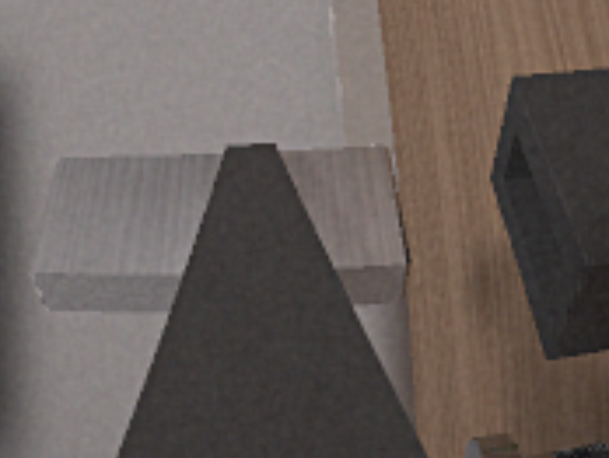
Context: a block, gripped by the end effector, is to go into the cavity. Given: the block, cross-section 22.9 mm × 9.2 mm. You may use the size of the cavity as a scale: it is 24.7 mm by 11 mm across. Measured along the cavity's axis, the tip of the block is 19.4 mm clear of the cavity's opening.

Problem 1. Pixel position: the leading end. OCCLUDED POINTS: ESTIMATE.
[398, 220]
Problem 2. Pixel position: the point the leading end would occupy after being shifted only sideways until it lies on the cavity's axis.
[402, 229]
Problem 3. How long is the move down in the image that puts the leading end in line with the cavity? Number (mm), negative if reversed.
1
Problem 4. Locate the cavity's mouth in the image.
[530, 215]
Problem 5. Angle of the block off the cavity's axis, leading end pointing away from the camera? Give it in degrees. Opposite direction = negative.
-1
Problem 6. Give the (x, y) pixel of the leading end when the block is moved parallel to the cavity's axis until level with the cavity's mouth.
[523, 208]
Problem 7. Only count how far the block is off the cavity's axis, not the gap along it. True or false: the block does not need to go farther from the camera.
True
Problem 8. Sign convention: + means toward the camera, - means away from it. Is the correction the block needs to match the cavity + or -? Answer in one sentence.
The correction is +.
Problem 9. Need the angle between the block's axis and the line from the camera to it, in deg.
81°
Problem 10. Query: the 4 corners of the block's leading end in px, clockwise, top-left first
[390, 152], [411, 262], [405, 294], [387, 186]
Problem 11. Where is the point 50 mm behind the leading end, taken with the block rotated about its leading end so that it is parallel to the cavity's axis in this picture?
[58, 236]
